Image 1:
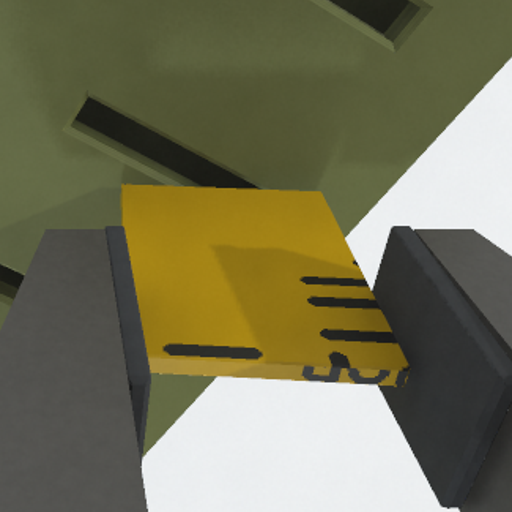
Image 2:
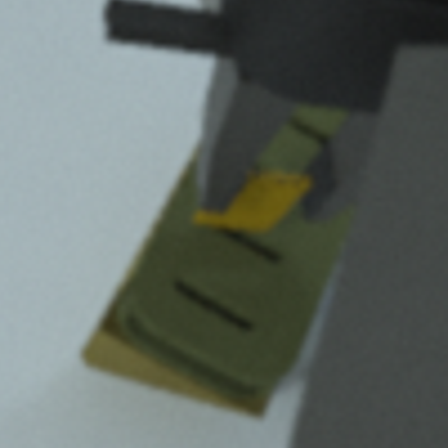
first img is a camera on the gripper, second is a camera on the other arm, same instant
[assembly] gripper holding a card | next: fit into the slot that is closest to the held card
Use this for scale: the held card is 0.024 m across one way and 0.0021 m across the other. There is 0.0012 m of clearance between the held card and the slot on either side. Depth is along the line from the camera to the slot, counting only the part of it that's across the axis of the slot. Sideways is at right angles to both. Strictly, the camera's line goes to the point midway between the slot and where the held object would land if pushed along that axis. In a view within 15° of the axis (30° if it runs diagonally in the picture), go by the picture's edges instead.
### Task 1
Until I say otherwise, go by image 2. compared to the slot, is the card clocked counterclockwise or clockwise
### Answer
counterclockwise

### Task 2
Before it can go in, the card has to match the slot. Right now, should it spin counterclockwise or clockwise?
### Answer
clockwise

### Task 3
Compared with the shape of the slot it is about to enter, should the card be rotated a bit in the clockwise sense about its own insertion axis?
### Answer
Yes

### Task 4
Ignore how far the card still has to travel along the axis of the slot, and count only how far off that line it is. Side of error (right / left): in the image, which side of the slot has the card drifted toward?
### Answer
Left

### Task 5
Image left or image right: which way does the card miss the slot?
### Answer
Image left

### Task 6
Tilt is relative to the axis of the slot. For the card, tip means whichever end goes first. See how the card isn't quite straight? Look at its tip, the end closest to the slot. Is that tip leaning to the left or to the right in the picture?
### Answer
Left
